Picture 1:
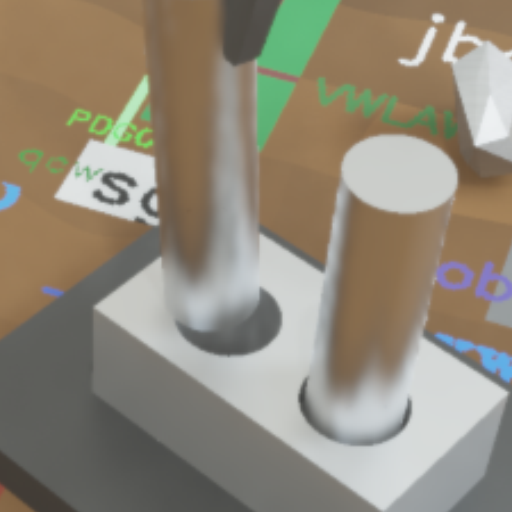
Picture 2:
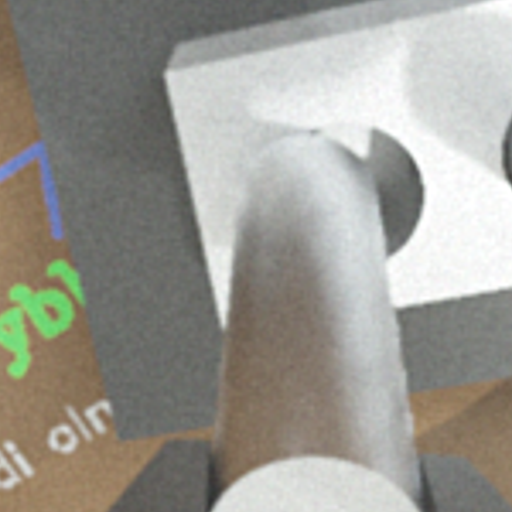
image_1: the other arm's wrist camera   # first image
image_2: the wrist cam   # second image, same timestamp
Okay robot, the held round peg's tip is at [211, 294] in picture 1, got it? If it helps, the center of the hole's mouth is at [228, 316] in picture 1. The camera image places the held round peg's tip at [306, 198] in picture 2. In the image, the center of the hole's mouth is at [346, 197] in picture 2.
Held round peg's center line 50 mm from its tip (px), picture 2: [310, 365]
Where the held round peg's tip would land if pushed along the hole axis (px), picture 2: [305, 196]
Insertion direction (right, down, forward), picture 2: [0.14, -0.26, 0.96]
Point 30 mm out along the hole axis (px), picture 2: [358, 261]

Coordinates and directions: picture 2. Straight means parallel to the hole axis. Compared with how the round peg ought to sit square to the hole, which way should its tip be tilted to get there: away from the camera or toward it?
Away from the camera

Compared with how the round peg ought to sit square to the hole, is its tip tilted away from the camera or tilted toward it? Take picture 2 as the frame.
Toward it

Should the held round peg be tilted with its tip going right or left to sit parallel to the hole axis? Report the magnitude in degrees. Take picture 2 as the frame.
Left, 1°
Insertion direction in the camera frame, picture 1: [-0.01, 0.66, 0.75]

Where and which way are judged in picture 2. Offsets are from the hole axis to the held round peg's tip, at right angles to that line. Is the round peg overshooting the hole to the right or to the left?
left

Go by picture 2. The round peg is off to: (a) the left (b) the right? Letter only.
a
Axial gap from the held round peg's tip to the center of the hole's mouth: 1.2 mm
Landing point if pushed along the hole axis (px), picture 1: [211, 298]

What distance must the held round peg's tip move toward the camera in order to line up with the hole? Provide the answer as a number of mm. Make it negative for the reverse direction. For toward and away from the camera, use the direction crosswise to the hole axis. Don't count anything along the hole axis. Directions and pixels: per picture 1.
4.4

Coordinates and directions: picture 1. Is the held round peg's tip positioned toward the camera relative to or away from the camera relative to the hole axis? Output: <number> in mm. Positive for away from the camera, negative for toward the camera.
4.4
